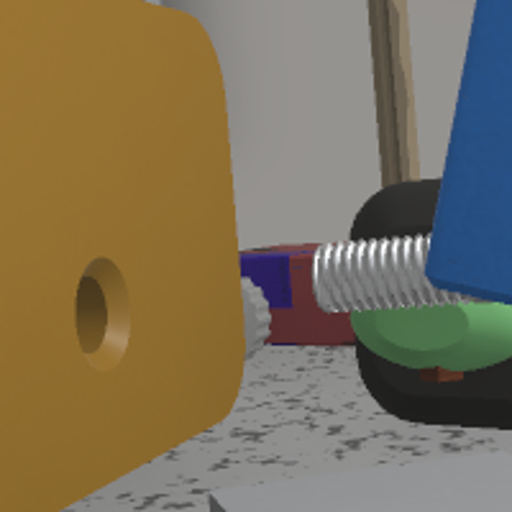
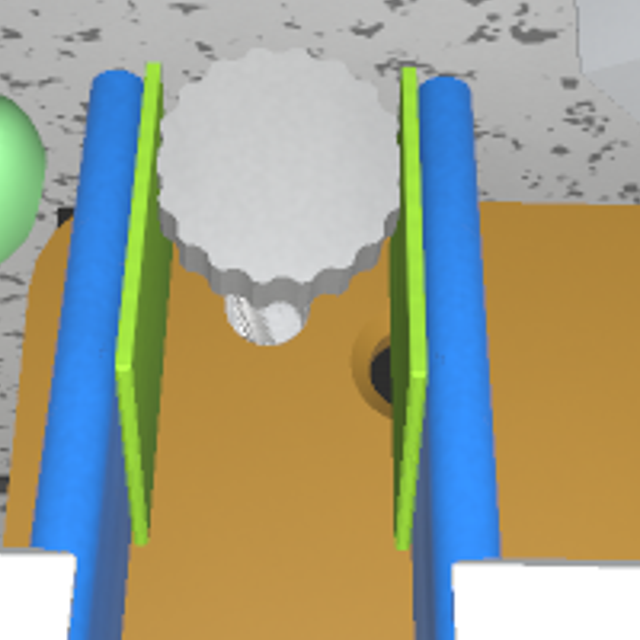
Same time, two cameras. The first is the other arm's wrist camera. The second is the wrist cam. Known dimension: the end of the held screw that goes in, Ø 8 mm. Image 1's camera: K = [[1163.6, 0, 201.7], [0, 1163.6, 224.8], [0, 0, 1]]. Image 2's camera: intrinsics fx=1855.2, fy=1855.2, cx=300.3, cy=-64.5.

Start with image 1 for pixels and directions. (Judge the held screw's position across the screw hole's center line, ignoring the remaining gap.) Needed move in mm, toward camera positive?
14 mm
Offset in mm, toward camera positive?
-14 mm
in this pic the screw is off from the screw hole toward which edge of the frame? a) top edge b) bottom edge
a
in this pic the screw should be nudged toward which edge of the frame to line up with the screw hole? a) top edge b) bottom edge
b
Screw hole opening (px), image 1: [104, 314]
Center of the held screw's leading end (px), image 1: [323, 278]
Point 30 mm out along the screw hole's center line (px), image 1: [377, 303]
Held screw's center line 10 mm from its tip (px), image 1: [410, 271]
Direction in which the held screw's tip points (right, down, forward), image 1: [-0.90, 0.09, 0.43]
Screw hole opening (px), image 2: [411, 363]
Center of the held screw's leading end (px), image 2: [268, 305]
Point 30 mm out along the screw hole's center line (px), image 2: [433, 253]
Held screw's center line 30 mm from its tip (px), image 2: [278, 182]
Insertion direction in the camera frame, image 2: [-0.01, 0.52, 0.86]
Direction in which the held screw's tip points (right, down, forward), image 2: [-0.04, 0.49, 0.87]
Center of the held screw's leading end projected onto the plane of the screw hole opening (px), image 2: [268, 373]
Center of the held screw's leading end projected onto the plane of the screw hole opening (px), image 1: [161, 286]
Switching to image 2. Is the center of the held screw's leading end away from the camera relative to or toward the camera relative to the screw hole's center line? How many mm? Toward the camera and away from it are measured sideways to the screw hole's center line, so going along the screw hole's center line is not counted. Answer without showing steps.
Toward, 3 mm
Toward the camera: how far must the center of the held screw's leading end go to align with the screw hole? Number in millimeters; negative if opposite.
-3
